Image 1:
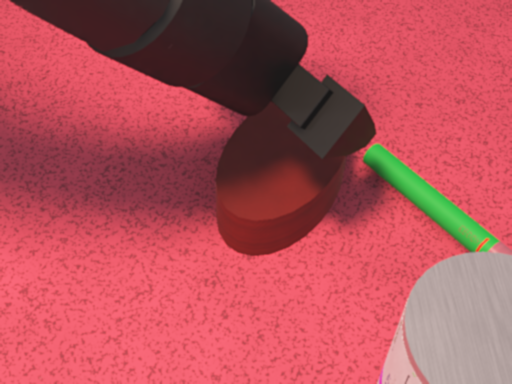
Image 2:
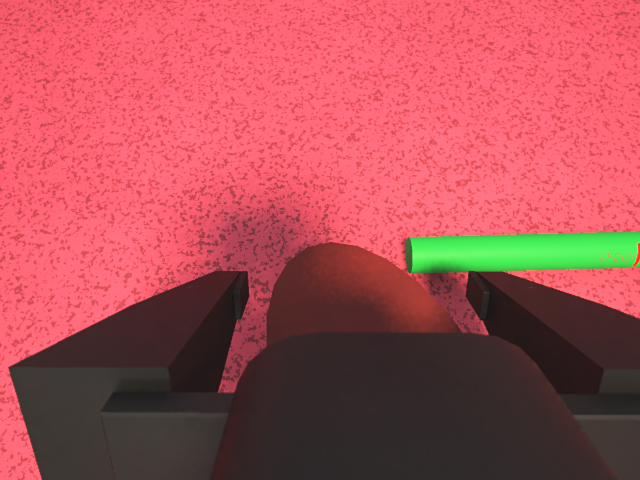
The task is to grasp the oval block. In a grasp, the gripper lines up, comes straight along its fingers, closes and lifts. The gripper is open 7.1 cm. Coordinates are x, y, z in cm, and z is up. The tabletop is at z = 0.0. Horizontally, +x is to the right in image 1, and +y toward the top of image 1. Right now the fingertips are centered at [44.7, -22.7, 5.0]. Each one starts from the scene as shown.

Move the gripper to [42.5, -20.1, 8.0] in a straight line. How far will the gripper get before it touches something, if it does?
All the way

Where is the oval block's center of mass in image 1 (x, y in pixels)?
[284, 167]

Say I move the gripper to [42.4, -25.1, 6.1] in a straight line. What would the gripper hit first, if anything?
Nothing
